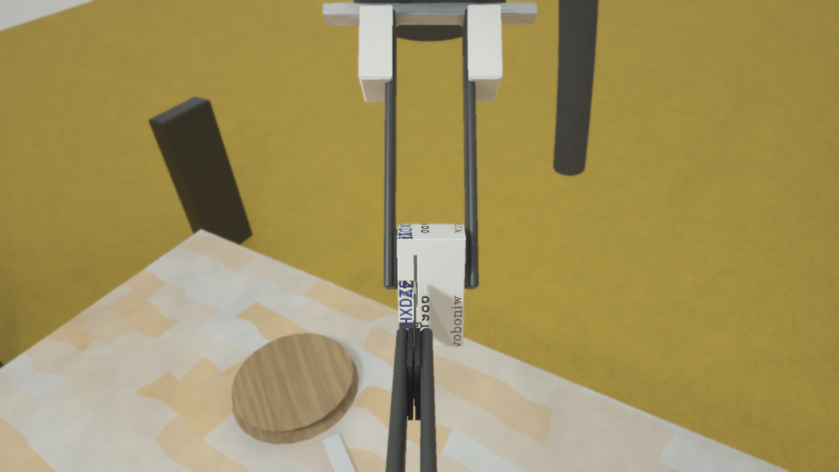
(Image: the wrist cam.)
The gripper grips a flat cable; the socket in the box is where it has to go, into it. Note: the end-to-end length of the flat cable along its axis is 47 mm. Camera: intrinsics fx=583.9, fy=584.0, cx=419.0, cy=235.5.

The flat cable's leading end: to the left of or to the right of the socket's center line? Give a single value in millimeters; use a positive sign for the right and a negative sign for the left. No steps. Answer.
-0.1
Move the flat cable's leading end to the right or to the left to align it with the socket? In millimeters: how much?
right, 0.1 mm
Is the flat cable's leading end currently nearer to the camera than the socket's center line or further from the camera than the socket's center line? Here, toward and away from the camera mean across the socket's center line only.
further
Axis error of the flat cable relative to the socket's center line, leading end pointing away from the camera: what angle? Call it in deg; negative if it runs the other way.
1
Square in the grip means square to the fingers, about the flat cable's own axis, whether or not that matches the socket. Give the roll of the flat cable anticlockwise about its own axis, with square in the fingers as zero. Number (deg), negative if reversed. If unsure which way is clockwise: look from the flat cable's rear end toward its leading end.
0
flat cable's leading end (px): x=415, y=307
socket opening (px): x=415, y=282
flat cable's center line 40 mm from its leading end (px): x=414, y=365
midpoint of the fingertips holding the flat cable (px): x=414, y=353
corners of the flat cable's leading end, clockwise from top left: x=413, y=282, x=416, y=282, x=416, y=332, x=414, y=332
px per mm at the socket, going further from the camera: 2.2
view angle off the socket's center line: 28°
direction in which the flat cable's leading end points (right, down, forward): [0.00, -0.38, 0.92]
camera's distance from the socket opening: 24.1 cm
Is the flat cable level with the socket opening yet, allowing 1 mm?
no
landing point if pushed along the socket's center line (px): x=415, y=301
